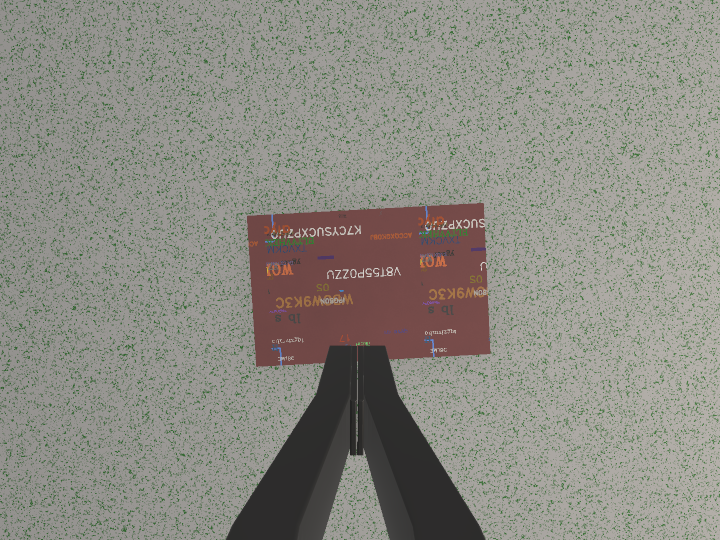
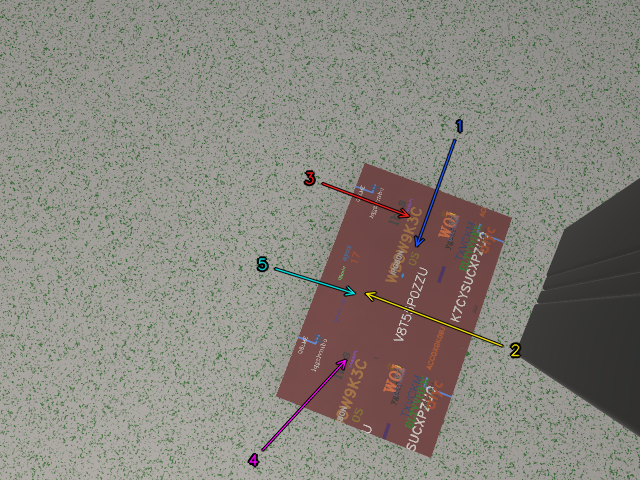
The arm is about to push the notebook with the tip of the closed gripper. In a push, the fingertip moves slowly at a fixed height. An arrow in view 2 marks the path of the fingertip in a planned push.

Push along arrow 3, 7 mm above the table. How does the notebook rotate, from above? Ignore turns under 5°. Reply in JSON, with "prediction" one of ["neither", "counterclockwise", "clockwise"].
{"prediction": "clockwise"}
